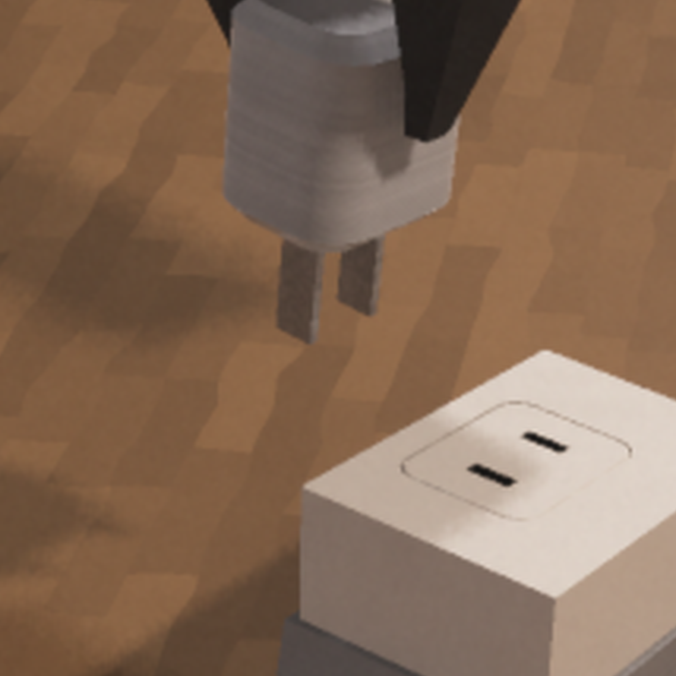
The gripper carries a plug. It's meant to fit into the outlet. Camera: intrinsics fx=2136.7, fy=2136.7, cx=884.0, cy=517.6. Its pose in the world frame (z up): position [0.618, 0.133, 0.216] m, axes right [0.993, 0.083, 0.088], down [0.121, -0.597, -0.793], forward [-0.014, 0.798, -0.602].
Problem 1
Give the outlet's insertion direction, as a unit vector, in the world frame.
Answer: [-0.05, -0.12, -0.99]
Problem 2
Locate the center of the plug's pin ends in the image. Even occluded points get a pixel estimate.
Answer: [326, 322]
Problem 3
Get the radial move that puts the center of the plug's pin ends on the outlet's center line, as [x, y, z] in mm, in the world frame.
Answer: [31.0, -11.0, -0.3]
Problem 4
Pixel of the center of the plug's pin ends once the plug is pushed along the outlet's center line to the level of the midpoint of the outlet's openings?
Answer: [325, 388]
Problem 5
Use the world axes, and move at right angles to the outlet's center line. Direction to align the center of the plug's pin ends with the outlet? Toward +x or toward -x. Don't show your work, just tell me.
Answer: +x
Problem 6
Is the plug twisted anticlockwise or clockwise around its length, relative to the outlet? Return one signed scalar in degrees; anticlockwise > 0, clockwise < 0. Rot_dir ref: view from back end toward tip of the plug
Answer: -1
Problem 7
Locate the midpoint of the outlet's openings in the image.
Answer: [518, 458]
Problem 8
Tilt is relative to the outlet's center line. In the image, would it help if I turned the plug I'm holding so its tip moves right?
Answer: Yes
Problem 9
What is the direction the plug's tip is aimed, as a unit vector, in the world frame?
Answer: [-0.12, -0.08, -0.99]
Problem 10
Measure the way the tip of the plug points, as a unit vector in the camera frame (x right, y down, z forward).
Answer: [-0.22, 0.82, 0.53]
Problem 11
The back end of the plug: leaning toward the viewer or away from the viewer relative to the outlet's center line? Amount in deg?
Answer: 3° toward
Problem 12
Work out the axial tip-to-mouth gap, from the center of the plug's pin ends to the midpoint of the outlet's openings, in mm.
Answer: 11
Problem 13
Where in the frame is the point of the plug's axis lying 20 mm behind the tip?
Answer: [338, 197]
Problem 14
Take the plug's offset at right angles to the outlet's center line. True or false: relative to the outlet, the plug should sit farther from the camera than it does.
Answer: False
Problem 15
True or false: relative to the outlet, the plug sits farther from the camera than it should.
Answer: True
